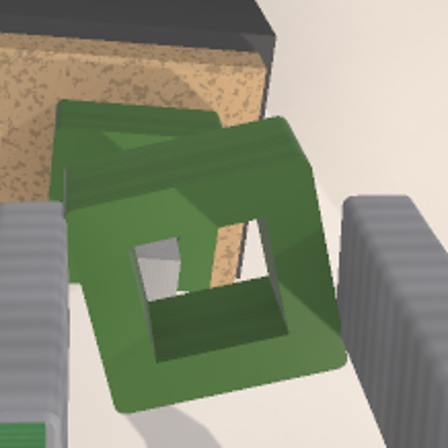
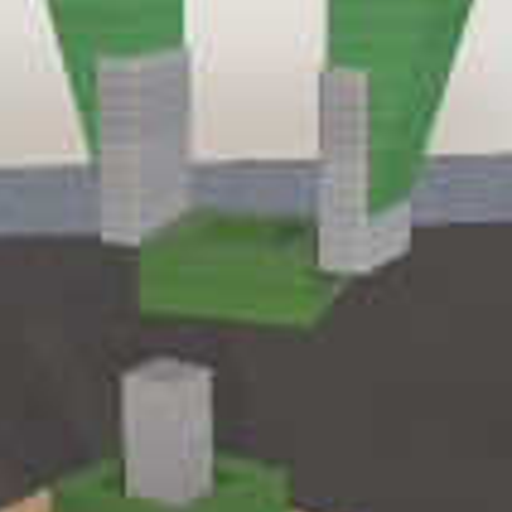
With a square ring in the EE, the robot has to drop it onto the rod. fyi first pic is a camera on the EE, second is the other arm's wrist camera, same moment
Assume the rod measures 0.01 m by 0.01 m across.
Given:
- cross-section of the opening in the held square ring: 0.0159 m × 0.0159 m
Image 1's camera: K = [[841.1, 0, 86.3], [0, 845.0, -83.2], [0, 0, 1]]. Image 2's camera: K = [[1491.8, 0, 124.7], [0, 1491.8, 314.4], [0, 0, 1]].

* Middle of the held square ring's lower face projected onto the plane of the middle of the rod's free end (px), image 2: (247, 351)
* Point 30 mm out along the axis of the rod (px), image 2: (163, 184)
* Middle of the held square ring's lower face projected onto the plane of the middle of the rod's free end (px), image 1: (186, 193)

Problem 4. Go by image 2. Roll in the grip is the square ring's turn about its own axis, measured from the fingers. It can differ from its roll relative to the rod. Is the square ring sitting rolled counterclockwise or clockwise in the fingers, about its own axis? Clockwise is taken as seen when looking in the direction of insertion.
Counterclockwise

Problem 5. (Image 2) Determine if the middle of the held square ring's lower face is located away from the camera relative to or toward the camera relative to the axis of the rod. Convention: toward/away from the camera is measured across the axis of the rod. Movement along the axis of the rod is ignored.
Away
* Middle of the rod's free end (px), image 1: (142, 289)
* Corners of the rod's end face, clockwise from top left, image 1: (110, 255), (180, 261), (172, 321), (103, 316)
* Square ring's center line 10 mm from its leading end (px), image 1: (208, 289)

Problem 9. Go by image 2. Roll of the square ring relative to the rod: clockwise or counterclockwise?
Counterclockwise
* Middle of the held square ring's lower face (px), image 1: (195, 236)

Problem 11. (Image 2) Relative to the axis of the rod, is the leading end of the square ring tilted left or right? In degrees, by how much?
Left, 1°
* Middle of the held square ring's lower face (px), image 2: (247, 295)
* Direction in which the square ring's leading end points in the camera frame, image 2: [0.01, 0.96, 0.29]
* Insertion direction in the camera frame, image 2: [0.03, 0.96, 0.28]
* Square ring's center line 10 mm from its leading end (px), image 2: (247, 235)
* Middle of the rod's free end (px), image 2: (166, 371)

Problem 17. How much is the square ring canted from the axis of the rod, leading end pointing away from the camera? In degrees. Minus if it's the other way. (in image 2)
1
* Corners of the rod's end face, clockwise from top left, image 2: (122, 373), (161, 357), (210, 368), (172, 385)

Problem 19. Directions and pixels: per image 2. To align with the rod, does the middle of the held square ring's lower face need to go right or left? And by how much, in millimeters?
Left, 13.0 mm

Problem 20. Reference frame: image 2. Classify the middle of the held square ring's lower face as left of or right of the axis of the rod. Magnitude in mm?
Right, 13.0 mm
